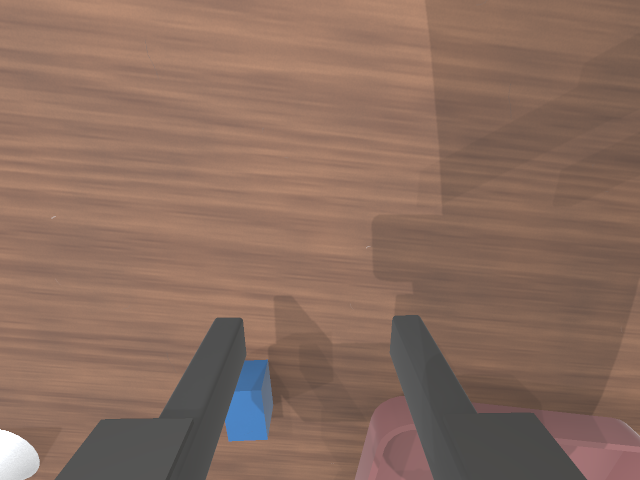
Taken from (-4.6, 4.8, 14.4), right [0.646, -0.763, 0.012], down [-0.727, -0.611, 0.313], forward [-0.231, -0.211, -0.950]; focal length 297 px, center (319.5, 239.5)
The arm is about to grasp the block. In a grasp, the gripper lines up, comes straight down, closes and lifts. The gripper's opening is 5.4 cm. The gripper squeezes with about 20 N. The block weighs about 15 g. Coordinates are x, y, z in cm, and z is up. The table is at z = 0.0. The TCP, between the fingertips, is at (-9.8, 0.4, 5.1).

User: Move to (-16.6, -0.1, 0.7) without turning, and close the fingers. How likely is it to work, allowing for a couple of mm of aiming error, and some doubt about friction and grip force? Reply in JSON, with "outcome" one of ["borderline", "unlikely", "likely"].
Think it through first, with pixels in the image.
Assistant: Open fingertips: (198, 371) and (293, 370)
Their height above the table: 0.7 cm
Way in: clear.
The fingers overlap it by 1.5 cm from their tips.
Width at the pads: 2.1 cm
Once gripped, the pads press on it head-on.
Weight: about 15 g
Center of mass: (248, 399), 1.4 cm horizontally from the middle of where it's gripped
The pads can hold that.
Answer: {"outcome": "likely"}
